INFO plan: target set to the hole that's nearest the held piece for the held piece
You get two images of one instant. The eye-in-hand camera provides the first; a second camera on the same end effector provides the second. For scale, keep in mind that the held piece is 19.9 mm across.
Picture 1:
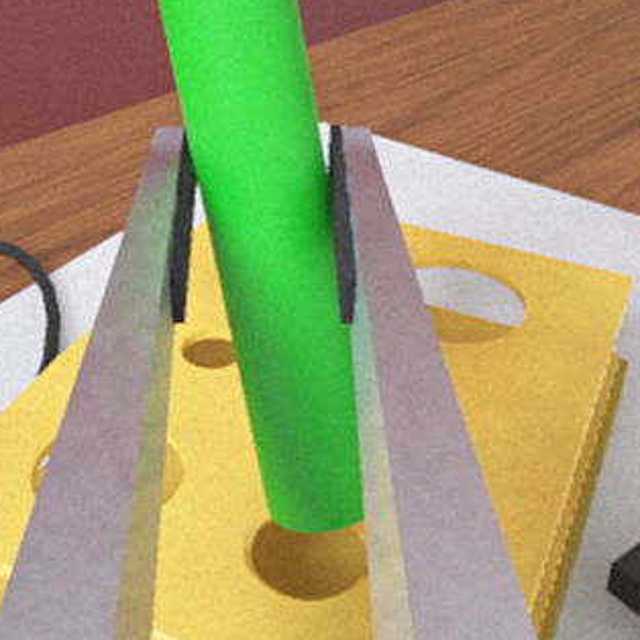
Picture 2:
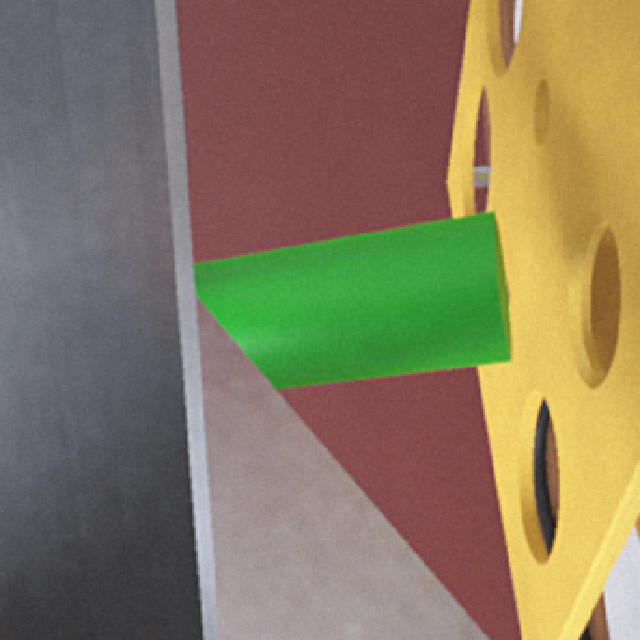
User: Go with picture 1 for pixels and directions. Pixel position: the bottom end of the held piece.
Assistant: (325, 495)
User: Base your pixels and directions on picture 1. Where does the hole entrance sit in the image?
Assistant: (309, 545)
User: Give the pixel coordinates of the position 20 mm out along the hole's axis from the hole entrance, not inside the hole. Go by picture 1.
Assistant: (311, 455)
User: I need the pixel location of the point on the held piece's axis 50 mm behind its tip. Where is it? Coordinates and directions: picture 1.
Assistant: (270, 215)
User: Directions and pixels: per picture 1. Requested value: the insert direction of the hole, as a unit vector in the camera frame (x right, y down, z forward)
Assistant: [0.00, 0.90, 0.43]
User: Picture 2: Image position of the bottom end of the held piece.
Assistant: (503, 286)
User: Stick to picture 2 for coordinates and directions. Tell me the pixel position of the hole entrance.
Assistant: (592, 301)
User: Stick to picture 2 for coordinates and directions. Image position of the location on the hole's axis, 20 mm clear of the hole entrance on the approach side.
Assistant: (433, 307)
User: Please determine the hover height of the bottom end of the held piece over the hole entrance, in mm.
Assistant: 11.3 mm
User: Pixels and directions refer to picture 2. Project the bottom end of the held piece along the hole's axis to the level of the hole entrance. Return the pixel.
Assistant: (594, 282)
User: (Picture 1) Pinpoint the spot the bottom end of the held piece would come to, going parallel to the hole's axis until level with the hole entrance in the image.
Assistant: (323, 545)
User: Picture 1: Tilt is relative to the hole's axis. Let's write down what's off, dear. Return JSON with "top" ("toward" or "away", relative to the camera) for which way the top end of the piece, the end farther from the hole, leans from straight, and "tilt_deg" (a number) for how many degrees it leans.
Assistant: {"top": "away", "tilt_deg": 11}
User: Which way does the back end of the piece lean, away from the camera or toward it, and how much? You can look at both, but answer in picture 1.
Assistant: Away from the camera, 11 degrees.
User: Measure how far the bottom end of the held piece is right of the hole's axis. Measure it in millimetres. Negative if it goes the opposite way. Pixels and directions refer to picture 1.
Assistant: 2.5
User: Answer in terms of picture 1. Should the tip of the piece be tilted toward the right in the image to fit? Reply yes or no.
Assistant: no
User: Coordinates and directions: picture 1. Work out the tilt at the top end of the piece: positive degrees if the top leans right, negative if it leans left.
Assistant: -11°
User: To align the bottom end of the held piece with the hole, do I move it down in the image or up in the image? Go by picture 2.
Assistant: Down
